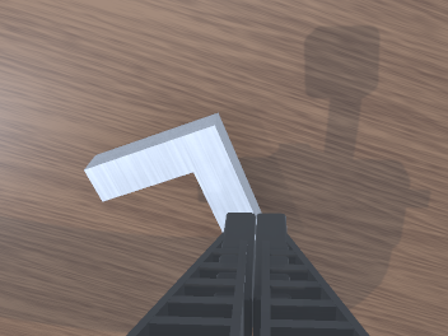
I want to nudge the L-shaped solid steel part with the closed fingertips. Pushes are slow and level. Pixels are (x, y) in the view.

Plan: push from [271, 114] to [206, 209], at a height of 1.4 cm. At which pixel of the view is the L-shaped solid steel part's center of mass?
[195, 181]

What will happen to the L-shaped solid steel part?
It slides, and turns clockwise by about 20° (seen from above).
